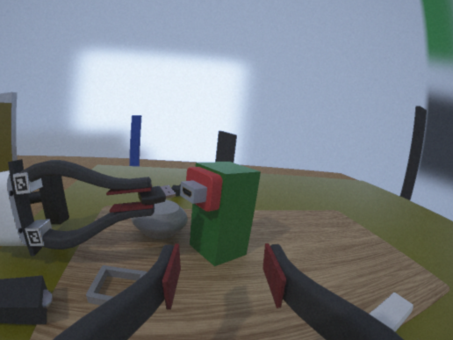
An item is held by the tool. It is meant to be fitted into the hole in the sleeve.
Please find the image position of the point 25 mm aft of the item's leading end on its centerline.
x=143, y=197

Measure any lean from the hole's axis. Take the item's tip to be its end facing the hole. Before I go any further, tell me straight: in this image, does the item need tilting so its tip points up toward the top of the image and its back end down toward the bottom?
No

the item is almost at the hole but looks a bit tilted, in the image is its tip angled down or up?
its tip is angled up.

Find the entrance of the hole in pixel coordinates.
x=186, y=192

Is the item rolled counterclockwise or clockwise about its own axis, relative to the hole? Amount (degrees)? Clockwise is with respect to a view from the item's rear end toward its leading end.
Hard to tell from this view: probably between 35° clockwise and 7° clockwise. I'd look again from closer, or from another side.

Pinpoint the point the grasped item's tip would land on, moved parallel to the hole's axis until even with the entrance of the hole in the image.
x=183, y=190

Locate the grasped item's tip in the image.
x=172, y=191

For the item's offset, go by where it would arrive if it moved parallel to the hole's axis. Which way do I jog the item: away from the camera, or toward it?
toward

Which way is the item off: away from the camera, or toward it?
away

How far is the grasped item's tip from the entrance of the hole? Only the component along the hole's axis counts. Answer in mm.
11.1 mm
